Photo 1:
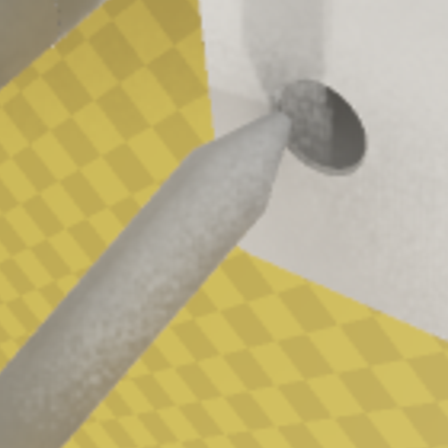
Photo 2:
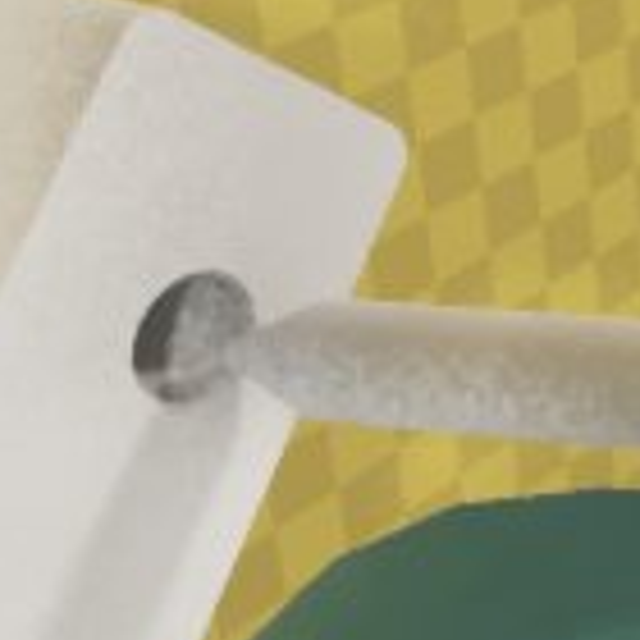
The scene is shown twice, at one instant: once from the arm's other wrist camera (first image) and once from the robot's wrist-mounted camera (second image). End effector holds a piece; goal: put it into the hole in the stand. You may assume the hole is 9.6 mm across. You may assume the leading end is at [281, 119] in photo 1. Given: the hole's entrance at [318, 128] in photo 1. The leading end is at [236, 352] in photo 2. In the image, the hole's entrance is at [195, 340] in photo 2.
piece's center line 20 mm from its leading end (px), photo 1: [143, 279]
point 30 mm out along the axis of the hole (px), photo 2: [524, 453]
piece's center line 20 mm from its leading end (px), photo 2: [467, 370]
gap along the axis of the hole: 0.4 mm
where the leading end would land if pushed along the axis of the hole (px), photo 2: [232, 351]
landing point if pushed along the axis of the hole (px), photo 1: [284, 116]
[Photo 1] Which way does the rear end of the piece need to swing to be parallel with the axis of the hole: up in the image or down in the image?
up
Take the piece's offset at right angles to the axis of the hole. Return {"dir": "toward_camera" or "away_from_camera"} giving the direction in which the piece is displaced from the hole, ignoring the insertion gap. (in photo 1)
{"dir": "away_from_camera"}
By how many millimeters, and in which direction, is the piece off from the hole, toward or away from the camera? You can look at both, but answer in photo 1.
2.4 mm away from the camera
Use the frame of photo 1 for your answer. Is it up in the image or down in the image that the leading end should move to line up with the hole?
down
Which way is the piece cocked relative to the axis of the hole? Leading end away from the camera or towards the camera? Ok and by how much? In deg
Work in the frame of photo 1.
9° towards
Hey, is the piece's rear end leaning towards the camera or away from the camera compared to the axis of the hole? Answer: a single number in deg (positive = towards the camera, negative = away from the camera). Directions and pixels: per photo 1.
-9
